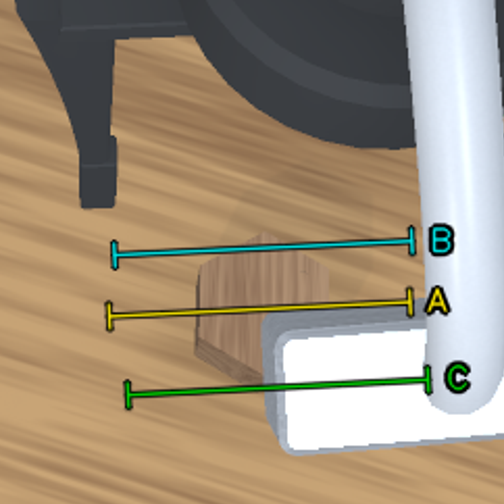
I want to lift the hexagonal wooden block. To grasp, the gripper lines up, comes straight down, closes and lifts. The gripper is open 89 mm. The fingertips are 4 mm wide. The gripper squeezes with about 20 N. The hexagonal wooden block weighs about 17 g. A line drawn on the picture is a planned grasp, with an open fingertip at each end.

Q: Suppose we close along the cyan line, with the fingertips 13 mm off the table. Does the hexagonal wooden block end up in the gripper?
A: No.
